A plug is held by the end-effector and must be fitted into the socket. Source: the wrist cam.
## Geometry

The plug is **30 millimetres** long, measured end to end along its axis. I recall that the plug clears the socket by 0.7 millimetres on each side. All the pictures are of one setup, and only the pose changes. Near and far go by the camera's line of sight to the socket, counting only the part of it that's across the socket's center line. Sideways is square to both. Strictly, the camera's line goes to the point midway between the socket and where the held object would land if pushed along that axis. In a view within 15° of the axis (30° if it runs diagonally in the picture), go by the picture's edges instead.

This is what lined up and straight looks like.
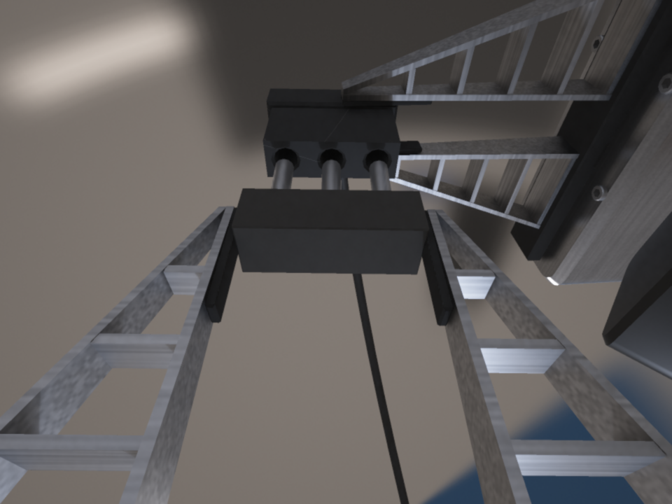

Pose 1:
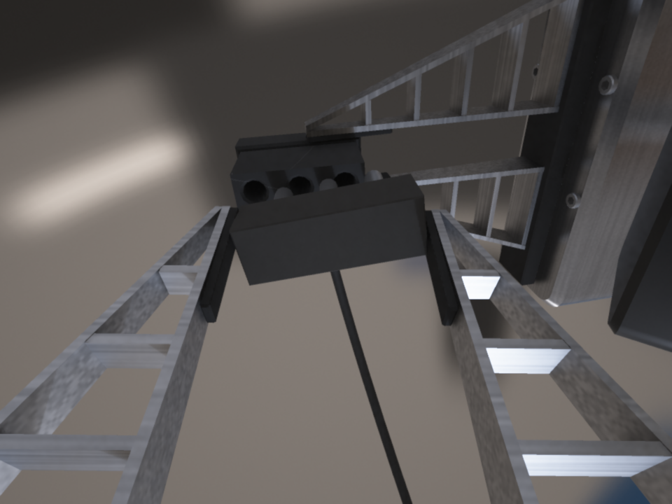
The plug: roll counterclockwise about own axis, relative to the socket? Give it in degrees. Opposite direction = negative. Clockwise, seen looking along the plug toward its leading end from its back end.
7
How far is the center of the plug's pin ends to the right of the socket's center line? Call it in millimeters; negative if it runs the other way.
8
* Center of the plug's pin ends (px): (328,187)
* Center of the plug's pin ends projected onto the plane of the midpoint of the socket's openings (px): (328,186)

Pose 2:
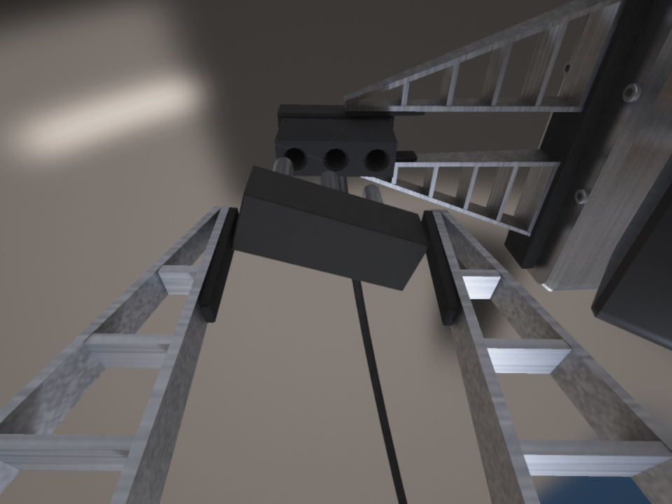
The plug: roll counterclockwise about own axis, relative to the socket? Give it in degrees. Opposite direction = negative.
-18
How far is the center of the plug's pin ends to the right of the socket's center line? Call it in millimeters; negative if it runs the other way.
-2
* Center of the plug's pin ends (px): (328,179)
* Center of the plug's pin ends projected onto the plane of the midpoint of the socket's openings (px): (329,157)

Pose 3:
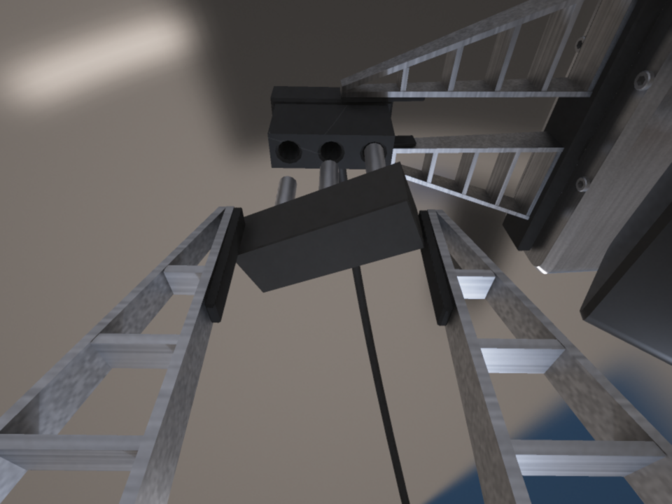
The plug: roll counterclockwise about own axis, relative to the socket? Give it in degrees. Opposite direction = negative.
25
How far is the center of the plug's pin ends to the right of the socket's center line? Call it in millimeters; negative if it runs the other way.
0
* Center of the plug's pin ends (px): (329,168)
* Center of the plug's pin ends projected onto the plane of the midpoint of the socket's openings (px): (329,144)

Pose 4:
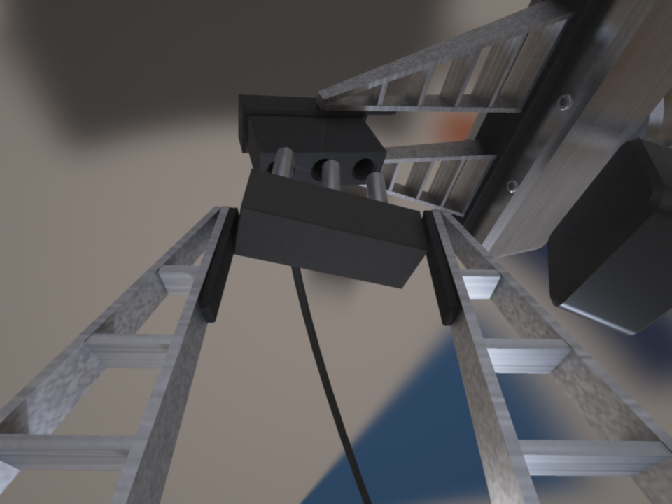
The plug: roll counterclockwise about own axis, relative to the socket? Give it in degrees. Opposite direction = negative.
-7
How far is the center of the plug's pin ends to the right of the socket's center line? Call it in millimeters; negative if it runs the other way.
2
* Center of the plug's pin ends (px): (331,168)
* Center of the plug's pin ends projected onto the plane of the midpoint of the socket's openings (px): (326,158)

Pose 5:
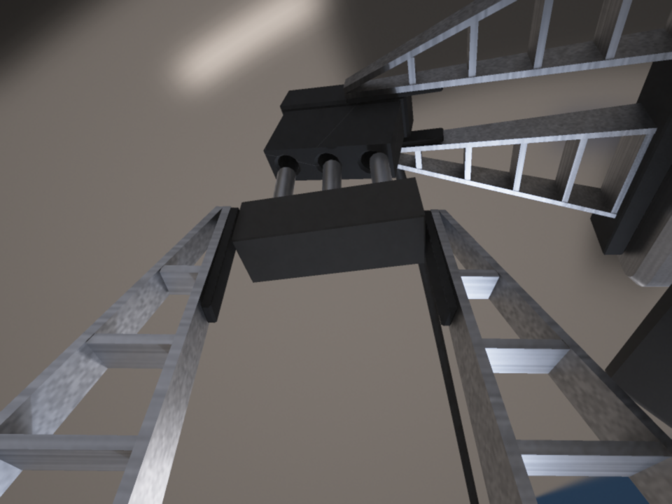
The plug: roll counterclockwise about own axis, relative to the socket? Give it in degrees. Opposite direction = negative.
-3
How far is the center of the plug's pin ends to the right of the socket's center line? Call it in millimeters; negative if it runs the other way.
1
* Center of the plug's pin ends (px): (332,168)
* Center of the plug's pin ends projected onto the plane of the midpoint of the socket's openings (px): (335,158)

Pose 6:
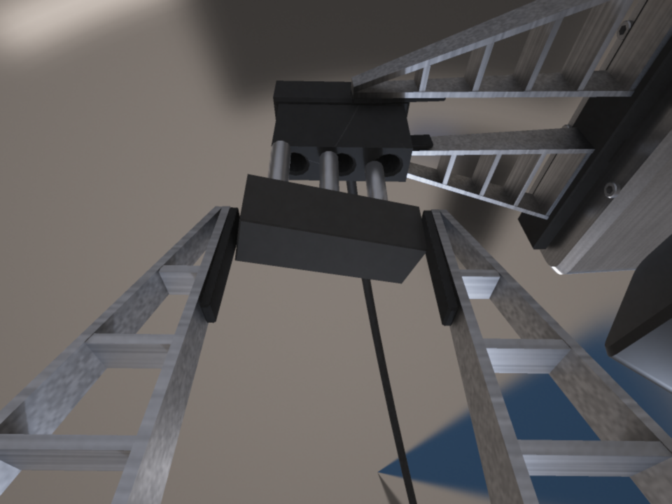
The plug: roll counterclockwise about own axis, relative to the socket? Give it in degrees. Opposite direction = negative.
-15
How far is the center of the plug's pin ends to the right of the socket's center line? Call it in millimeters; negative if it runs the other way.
-3
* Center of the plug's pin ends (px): (328,158)
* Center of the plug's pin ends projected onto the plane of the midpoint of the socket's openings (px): (328,157)

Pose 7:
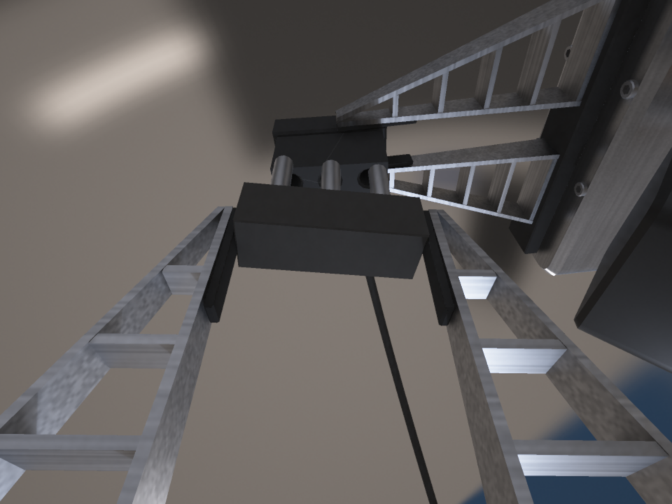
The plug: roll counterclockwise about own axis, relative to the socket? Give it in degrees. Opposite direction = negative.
-10
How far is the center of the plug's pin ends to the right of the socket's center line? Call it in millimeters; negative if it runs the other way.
0
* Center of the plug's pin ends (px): (331,168)
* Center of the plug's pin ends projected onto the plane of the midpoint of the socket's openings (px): (331,143)
